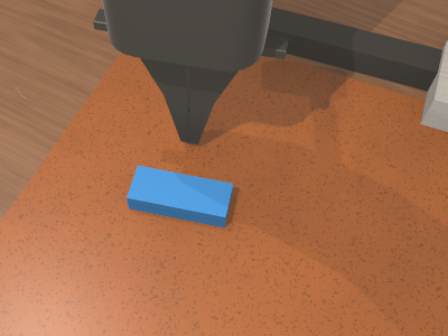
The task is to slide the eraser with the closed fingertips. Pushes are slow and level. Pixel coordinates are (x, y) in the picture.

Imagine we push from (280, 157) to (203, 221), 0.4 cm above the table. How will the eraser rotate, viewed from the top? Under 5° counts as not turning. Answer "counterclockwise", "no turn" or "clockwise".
clockwise
